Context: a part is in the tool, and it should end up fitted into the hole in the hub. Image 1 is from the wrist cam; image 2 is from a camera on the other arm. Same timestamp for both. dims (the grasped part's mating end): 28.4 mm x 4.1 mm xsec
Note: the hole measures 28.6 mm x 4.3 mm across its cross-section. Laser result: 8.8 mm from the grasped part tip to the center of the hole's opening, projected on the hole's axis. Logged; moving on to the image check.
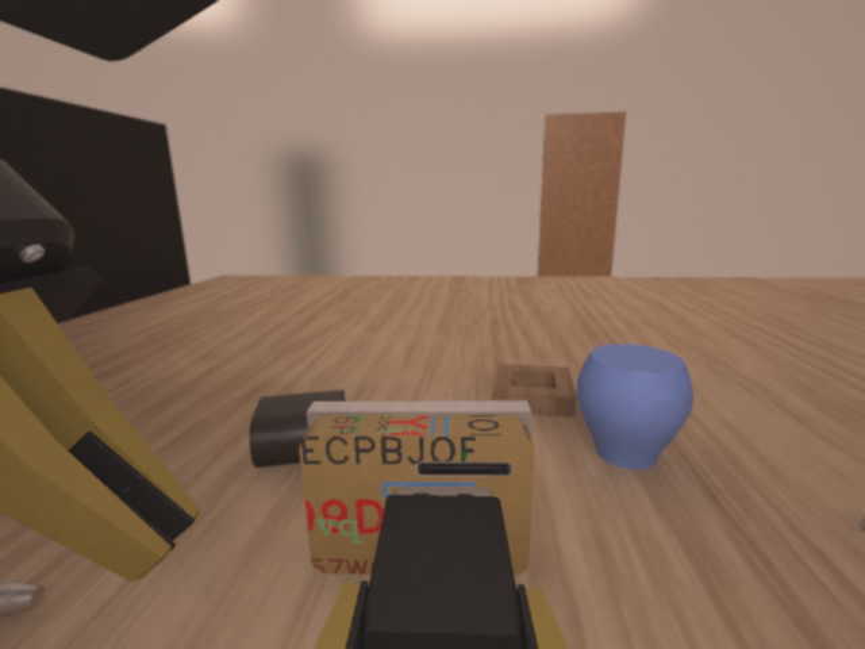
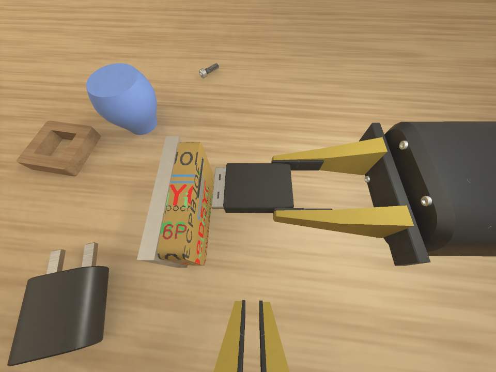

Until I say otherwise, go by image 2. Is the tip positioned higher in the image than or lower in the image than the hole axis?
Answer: Lower
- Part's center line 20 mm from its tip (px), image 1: (442, 543)
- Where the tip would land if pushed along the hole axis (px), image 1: (443, 475)
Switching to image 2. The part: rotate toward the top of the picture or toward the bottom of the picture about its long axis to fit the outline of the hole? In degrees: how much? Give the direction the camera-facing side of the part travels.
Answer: 1 degree down
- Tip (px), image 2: (214, 187)
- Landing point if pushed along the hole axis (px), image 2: (200, 187)
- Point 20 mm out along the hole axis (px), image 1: (467, 512)
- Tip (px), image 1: (443, 493)
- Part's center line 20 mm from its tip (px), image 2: (245, 187)
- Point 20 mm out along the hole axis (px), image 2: (231, 176)
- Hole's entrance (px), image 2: (200, 176)
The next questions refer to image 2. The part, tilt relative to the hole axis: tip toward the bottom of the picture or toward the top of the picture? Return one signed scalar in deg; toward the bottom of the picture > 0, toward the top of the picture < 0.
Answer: 0
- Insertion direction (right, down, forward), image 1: [0.03, -0.27, 0.96]
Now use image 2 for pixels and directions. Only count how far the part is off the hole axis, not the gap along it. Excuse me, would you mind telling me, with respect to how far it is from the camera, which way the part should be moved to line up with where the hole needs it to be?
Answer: Farther from the camera
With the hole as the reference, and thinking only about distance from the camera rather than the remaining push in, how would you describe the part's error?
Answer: Closer to the camera than the target
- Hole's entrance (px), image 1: (464, 469)
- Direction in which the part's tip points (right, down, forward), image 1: [0.03, -0.27, 0.96]
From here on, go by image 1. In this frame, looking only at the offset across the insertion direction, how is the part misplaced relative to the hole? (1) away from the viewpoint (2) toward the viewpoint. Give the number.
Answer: 1
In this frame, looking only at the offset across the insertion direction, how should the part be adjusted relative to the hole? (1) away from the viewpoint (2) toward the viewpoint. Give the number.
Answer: 2
